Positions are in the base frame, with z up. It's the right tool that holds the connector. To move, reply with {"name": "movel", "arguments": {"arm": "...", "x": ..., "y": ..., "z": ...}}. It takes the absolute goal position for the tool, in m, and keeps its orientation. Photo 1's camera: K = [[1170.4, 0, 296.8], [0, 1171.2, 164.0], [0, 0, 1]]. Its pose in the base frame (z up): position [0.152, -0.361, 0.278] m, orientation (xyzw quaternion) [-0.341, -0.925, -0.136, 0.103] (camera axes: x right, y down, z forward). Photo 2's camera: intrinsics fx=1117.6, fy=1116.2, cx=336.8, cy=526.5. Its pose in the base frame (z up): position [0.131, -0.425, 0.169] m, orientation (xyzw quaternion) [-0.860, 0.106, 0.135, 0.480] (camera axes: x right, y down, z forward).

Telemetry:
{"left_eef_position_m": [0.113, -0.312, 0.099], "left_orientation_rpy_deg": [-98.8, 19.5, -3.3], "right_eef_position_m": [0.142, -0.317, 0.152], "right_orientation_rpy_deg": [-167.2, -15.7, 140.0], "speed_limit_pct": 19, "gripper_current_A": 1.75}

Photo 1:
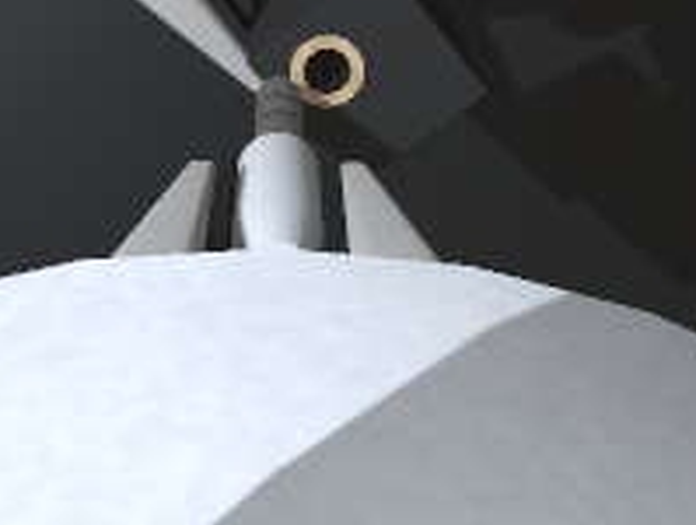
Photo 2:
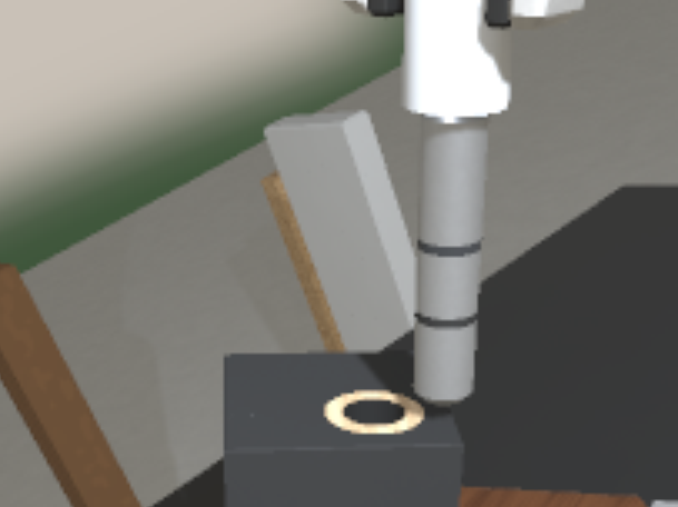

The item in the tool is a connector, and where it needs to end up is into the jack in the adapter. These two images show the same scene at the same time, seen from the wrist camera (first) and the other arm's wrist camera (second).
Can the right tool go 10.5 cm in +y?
{"name": "movel", "arguments": {"arm": "right", "x": 0.142, "y": -0.212, "z": 0.152}}
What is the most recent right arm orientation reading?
[-167.2, -15.7, 140.0]
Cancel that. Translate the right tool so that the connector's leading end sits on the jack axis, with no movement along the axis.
{"name": "movel", "arguments": {"arm": "right", "x": 0.135, "y": -0.315, "z": 0.154}}
